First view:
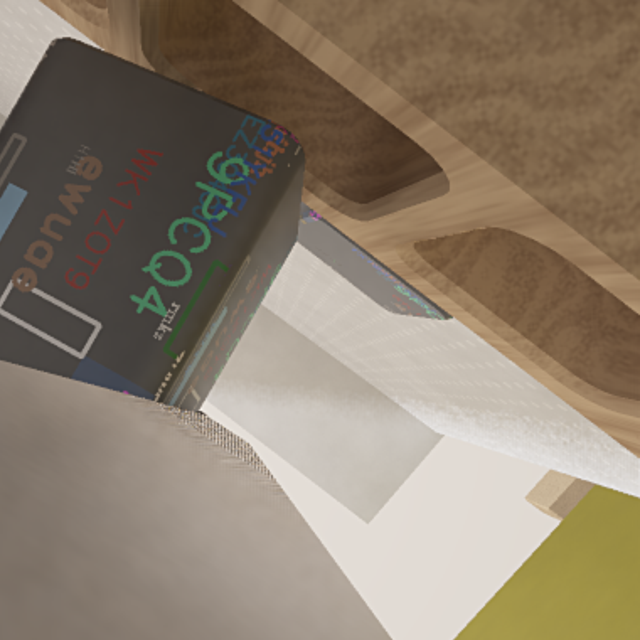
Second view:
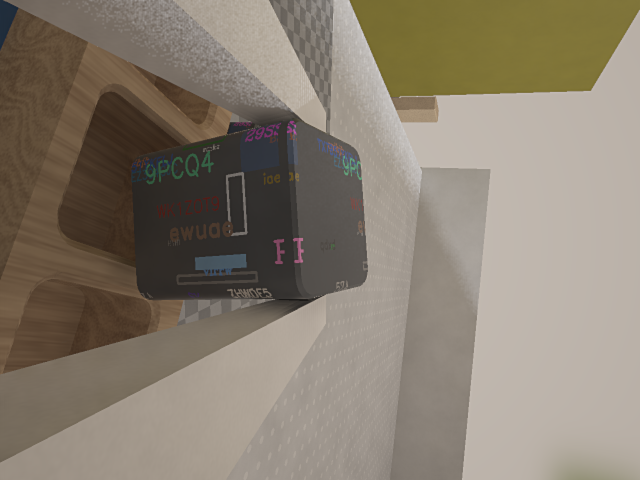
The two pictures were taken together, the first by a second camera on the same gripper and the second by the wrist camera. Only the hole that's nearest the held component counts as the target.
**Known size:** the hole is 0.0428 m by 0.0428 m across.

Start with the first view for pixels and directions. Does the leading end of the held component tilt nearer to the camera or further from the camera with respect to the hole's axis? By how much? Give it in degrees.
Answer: 10° further
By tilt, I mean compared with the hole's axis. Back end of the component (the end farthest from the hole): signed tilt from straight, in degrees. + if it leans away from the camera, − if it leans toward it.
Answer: -10°
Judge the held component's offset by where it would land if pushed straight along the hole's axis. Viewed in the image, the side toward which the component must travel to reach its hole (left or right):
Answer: Right
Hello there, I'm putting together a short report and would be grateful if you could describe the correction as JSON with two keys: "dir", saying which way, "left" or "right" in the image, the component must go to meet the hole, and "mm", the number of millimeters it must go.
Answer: {"dir": "right", "mm": 7}
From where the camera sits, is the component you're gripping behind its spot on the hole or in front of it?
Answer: Behind
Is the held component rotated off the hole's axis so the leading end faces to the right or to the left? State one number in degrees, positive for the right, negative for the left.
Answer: -6
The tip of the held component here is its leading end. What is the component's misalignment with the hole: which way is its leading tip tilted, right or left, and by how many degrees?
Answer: Left, 6 degrees
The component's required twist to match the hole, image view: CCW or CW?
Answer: CW
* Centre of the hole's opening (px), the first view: (270,111)
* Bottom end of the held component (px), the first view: (187,148)
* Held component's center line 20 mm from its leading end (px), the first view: (126,254)
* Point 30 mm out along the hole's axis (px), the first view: (144,283)
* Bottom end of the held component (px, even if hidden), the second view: (187,228)
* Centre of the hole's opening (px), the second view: (142,187)
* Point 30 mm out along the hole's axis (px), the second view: (228,192)
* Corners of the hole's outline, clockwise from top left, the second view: (109,81), (200,156), (168,272), (57,233)
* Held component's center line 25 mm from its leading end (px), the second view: (250,221)
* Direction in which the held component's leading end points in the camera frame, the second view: [-0.88, 0.07, 0.46]
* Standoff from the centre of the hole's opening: 8 mm
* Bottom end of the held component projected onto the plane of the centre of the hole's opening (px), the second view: (166,226)
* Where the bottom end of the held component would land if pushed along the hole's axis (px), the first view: (218,105)
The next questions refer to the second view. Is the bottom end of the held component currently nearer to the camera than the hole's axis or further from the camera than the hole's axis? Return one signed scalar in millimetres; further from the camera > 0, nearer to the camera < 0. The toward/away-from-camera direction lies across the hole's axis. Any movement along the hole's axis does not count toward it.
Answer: +12
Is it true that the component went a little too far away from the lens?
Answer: Yes
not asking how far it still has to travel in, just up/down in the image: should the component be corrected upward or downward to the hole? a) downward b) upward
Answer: b
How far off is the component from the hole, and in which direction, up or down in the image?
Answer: 12 mm down
